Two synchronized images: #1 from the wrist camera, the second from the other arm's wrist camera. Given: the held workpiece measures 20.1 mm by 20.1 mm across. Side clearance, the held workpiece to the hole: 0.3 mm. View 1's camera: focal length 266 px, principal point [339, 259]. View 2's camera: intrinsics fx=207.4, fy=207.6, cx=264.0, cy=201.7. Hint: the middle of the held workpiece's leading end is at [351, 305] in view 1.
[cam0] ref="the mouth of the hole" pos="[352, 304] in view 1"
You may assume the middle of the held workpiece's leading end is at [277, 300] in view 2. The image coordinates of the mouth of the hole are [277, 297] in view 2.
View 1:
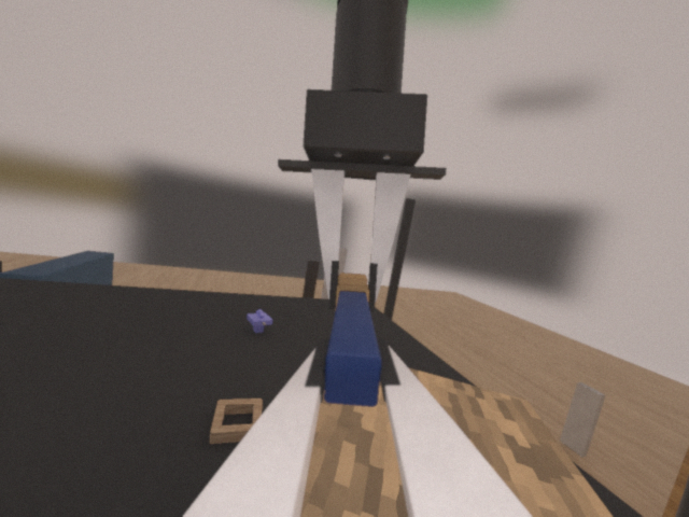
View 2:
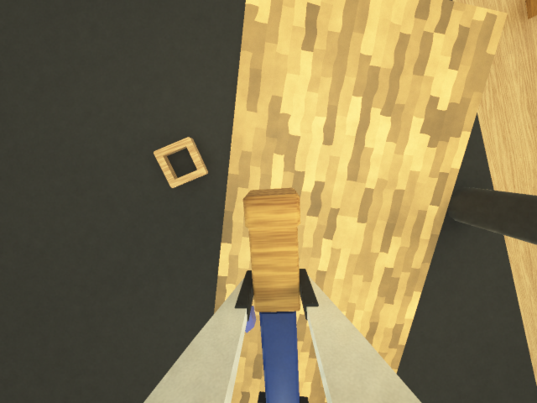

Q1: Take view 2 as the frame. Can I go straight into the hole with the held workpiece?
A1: Yes. It's lined up and straight, so slide it straight in.
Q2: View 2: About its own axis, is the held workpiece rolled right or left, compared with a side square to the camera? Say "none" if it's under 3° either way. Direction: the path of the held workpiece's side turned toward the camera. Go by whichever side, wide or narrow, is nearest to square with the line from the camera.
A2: none
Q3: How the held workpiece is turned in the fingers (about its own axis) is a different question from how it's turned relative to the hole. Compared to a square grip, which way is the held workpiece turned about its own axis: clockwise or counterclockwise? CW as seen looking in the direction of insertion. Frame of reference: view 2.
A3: Clockwise
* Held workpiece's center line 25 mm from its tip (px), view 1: [352, 315]
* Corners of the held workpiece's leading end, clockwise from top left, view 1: [339, 291], [365, 293], [363, 318], [338, 316]
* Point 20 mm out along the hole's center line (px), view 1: [352, 312]
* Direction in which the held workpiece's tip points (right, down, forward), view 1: [0.05, -0.11, 0.99]
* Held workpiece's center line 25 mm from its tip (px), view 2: [279, 337]
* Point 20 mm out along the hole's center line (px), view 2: [278, 327]
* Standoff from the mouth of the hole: 2.0 mm
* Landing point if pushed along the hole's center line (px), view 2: [277, 297]
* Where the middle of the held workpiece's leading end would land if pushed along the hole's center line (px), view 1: [351, 304]
